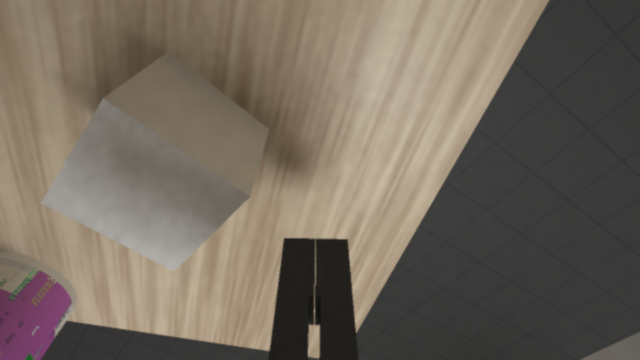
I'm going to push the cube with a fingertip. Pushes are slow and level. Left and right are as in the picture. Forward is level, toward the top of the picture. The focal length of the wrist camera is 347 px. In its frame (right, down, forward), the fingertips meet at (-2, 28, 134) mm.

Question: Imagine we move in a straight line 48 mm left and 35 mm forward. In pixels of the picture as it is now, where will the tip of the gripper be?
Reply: (168, 178)

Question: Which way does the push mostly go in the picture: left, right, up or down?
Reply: left

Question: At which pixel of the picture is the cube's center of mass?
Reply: (171, 160)

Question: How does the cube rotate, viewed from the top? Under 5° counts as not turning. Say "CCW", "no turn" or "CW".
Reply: CCW

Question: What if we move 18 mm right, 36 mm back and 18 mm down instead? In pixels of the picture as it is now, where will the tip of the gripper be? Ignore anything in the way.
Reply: (352, 279)

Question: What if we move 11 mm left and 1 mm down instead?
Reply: (287, 250)
